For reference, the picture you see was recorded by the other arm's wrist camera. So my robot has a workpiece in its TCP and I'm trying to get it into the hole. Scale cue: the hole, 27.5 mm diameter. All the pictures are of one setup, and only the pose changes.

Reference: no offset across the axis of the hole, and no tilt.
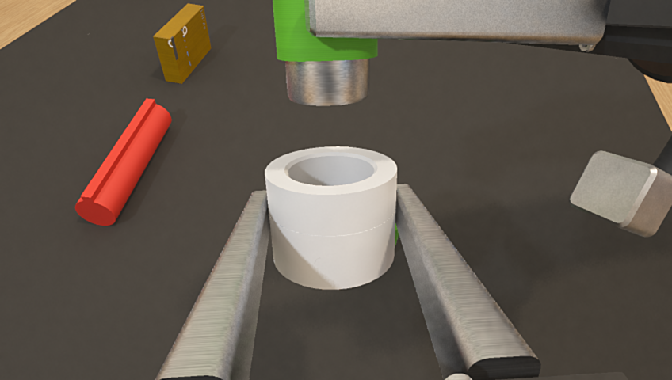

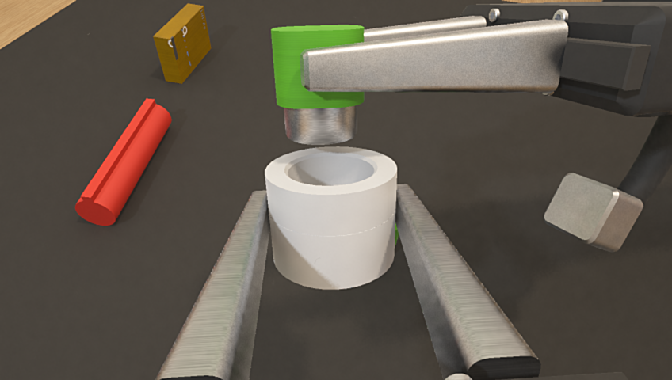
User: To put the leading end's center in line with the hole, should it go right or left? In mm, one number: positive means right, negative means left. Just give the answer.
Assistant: +3
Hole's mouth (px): (331, 167)
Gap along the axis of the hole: 7 mm

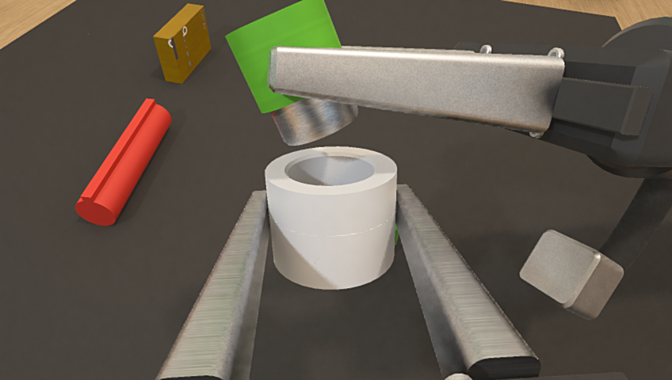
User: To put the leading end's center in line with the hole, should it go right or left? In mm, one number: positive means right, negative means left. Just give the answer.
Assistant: +2
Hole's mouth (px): (331, 167)
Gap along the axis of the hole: 13 mm

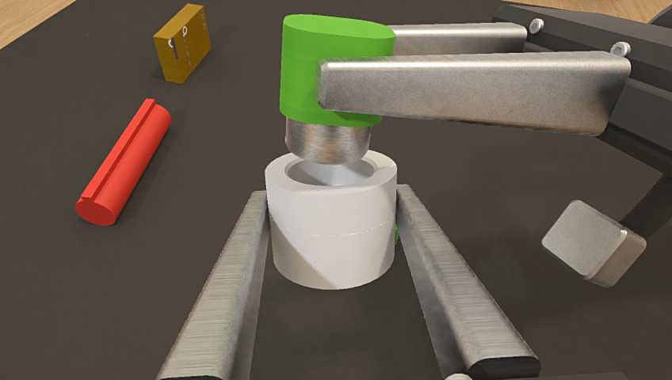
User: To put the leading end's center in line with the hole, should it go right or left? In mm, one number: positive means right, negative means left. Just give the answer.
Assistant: +1
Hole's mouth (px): (331, 167)
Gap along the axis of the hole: 9 mm

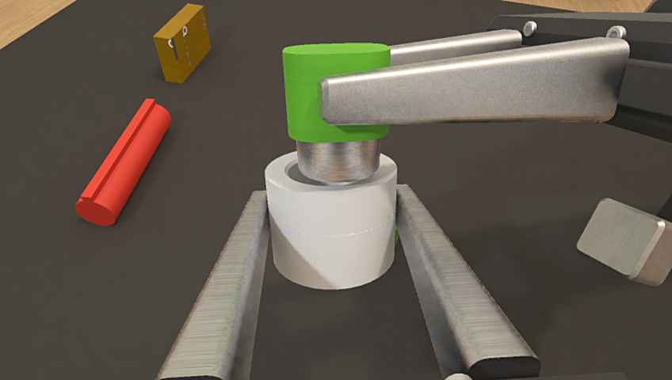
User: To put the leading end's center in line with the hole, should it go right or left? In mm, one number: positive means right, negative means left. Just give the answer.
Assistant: -2
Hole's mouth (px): (331, 167)
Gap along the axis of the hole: 3 mm

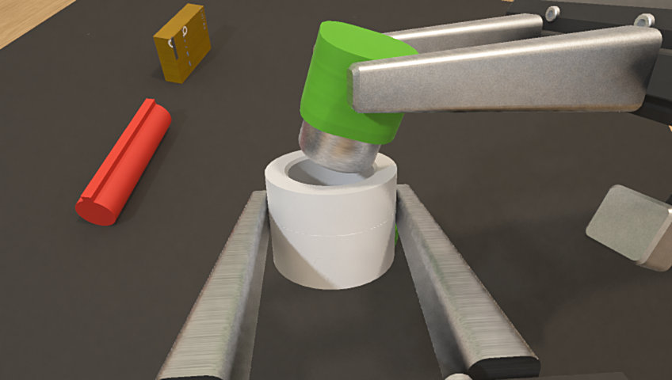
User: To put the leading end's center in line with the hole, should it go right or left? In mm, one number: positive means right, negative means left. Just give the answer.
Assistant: -2
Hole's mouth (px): (331, 167)
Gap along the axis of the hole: 6 mm

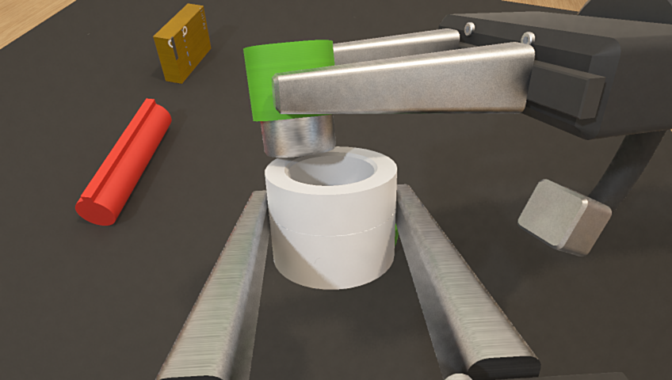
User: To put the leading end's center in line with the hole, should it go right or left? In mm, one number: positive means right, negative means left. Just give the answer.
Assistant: +10
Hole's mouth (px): (331, 167)
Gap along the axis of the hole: 2 mm

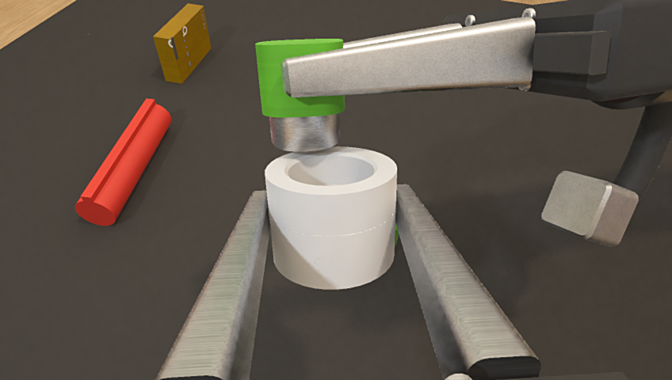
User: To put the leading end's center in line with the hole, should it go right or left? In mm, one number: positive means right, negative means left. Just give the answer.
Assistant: +8
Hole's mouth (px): (331, 167)
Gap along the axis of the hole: 3 mm
